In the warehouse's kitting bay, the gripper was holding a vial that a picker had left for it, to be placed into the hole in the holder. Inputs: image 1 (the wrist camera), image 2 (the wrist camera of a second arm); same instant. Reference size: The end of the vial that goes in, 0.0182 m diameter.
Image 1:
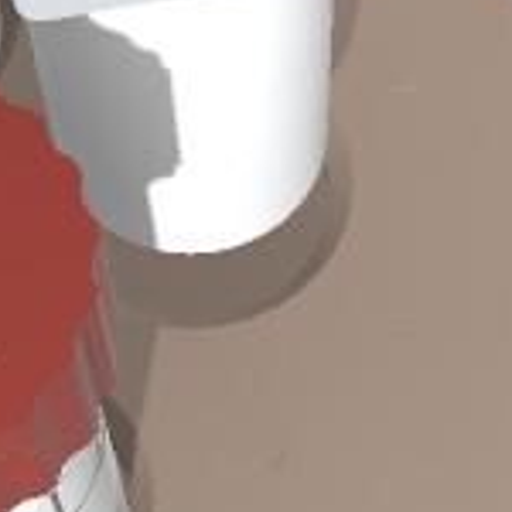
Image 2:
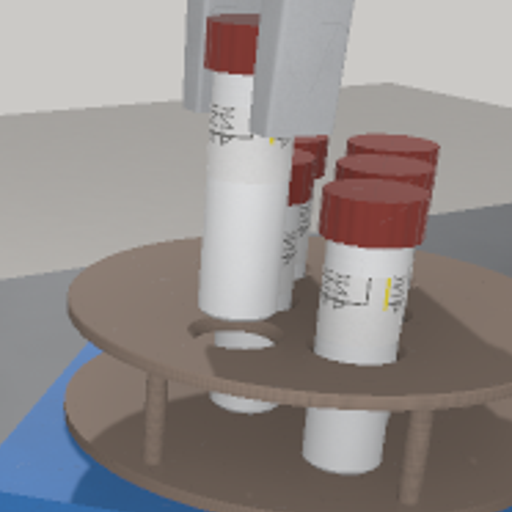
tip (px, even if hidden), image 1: (192, 138)
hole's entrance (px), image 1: (193, 182)
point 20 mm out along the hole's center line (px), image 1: (174, 18)
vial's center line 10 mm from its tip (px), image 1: (184, 55)
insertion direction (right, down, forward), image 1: [0.00, 0.30, 0.95]
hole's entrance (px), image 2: (235, 331)
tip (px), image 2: (237, 310)
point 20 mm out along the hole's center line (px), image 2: (243, 248)
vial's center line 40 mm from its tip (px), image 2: (251, 135)
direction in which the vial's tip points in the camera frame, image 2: [-0.01, 0.91, 0.42]
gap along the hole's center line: 0.0054 m
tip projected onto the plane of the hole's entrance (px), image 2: (235, 332)
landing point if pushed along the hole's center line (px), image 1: (196, 177)

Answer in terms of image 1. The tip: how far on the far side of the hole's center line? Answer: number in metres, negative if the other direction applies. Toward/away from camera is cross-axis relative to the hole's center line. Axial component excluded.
0.0003

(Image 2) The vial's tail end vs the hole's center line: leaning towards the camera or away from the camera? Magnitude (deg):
0°
